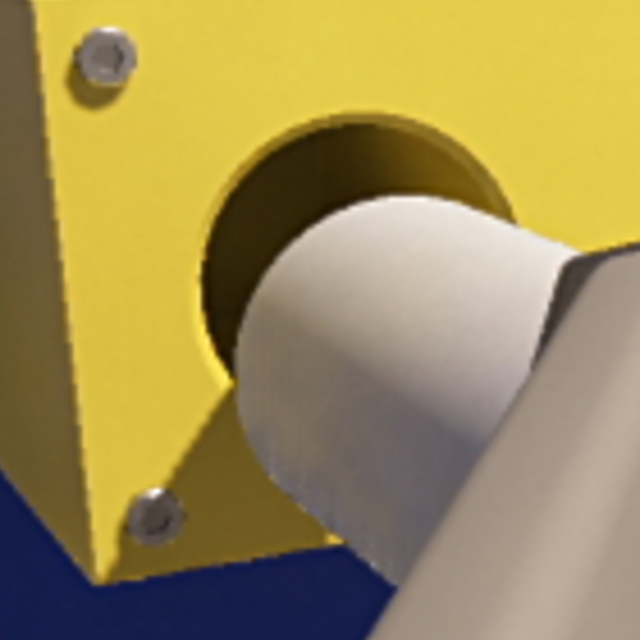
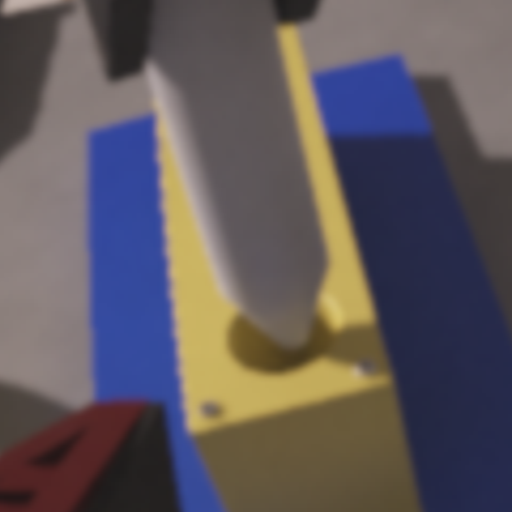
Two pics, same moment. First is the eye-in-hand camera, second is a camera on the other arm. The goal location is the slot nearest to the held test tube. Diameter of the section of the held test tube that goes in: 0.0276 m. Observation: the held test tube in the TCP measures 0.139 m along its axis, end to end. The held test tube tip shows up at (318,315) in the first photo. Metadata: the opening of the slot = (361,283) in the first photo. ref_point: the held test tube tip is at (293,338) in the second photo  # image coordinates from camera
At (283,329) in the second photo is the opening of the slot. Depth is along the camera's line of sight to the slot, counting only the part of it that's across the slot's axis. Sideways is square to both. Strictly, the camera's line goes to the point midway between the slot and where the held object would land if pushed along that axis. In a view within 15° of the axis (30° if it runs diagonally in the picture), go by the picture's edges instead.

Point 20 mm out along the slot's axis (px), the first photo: (432,321)
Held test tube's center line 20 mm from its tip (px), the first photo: (386,356)
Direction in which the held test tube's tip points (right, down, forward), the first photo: [-0.45, -0.18, 0.88]
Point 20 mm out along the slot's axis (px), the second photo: (266,274)
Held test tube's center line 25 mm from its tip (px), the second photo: (273,268)
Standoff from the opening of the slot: 0.4 mm
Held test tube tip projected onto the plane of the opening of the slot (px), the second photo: (294,339)
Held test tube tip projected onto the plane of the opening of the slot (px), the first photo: (317,315)
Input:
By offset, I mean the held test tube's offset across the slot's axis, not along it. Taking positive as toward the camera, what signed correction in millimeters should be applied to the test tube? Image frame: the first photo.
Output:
-2.1 mm
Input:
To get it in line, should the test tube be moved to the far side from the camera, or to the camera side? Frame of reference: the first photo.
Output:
To the far side from the camera, 2.1 mm.
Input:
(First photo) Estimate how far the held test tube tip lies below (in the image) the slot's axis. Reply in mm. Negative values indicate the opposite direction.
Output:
4.3
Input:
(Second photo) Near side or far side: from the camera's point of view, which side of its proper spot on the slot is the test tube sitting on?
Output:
Near side
